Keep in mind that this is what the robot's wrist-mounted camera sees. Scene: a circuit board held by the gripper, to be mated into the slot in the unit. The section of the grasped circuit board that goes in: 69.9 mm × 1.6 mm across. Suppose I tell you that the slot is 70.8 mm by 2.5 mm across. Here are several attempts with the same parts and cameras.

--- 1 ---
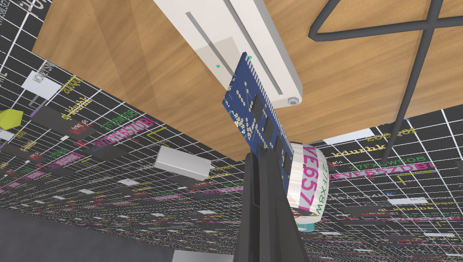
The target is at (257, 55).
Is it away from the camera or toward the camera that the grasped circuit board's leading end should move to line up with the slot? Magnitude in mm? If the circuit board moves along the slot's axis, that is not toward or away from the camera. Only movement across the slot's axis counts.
10.5 mm toward
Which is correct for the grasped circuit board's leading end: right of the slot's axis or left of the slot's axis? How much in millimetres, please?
10.8 mm right
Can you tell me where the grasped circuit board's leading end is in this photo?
(272, 109)

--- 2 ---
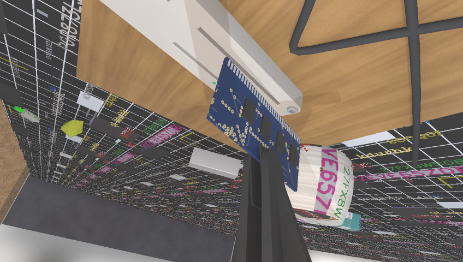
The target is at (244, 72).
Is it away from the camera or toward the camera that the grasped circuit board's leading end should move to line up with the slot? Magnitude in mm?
6.3 mm away
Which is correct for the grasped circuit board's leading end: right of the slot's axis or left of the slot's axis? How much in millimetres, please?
16.2 mm right
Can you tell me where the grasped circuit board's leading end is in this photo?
(268, 104)

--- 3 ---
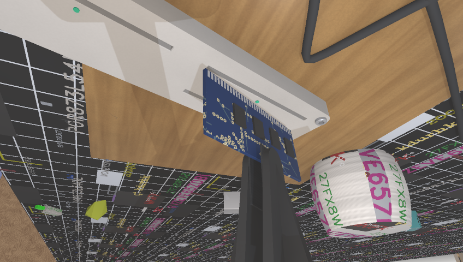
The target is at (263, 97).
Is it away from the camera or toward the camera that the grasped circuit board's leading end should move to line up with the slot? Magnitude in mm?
3.5 mm away
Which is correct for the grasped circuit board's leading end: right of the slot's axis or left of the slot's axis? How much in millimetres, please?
4.8 mm left
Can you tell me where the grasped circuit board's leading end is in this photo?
(254, 104)
